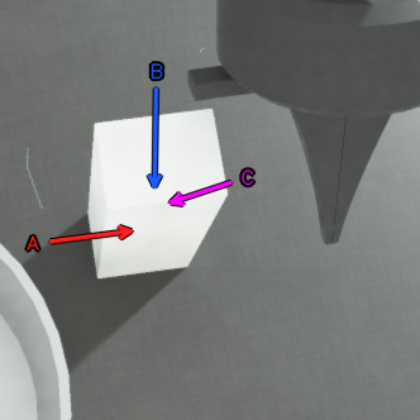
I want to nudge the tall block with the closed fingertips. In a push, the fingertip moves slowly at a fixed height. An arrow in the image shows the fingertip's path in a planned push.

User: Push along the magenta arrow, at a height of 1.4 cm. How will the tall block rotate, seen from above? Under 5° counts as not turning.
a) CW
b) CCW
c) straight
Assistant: b
